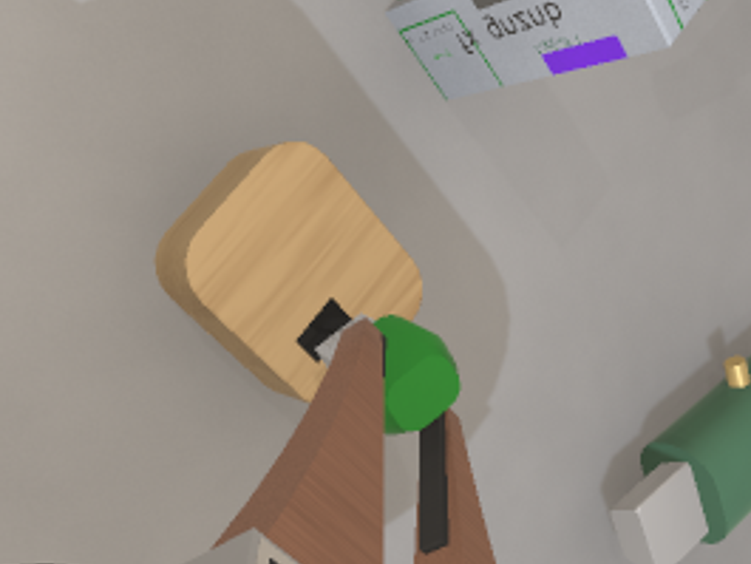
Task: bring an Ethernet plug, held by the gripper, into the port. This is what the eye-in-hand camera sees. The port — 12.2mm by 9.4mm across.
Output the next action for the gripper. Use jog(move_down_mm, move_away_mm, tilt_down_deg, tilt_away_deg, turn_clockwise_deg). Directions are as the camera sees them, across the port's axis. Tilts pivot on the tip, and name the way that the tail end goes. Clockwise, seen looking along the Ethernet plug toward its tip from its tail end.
jog(-1.8, 1.2, -9, 6, -9)

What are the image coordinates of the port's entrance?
(324, 330)

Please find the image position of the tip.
(346, 343)

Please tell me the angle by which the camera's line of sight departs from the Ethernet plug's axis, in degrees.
26.4°

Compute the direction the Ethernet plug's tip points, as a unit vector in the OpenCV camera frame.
[-0.41, -0.29, 0.86]

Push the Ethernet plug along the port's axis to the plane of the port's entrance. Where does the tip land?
(318, 337)
